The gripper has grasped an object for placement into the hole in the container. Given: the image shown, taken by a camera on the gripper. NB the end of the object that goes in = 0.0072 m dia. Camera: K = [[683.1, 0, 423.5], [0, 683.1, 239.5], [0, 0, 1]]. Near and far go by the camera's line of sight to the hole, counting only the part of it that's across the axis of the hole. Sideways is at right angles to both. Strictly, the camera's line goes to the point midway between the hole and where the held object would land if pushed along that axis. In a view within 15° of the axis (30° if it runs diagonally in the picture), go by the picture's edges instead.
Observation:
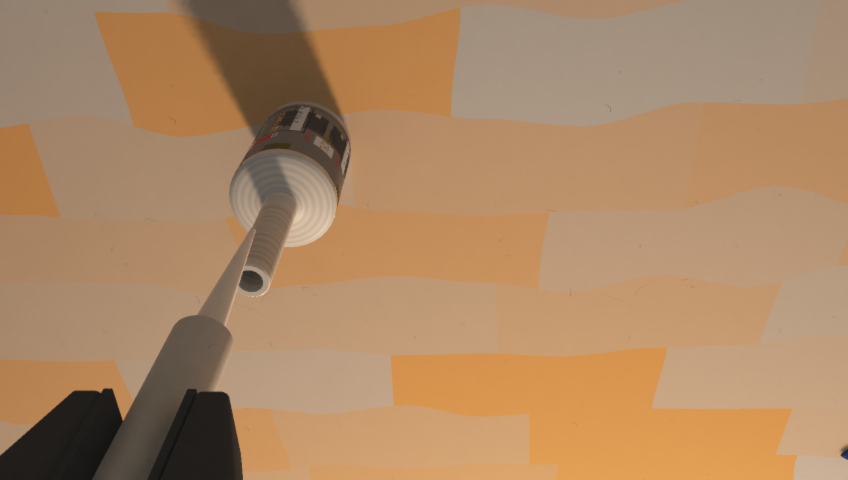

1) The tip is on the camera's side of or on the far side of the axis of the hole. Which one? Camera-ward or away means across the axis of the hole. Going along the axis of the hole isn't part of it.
camera's side
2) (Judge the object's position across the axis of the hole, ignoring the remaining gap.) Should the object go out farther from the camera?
Yes
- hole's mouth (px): (249, 281)
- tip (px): (253, 229)
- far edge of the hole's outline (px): (245, 290)
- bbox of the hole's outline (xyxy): [236, 270, 263, 292]
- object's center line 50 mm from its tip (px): (195, 354)
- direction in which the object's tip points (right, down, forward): [0.02, -0.52, 0.85]
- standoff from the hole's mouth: 6 mm
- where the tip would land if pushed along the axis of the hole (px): (258, 218)
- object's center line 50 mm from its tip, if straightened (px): (196, 353)
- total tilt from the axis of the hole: 0°
